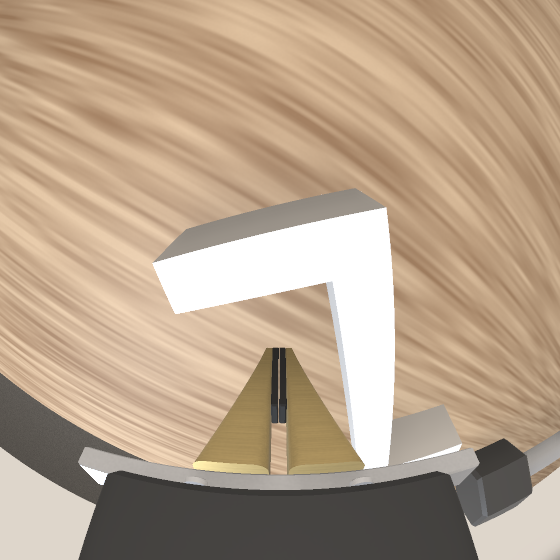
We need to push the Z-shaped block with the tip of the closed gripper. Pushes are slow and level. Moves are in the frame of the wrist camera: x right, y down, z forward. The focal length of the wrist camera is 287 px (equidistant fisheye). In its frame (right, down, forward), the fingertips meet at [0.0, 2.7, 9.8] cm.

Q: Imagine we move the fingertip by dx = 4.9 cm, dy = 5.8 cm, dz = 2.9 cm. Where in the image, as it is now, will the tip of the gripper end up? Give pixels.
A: [373, 443]

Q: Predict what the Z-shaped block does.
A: It slides, and turns counterclockwise by about 10° (seen from above).

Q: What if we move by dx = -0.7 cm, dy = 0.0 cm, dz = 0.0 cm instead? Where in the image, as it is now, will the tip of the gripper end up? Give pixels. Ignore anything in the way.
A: [258, 356]

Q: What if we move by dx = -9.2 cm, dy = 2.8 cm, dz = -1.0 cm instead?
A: [62, 408]

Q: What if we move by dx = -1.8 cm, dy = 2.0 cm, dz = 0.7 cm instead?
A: [234, 398]
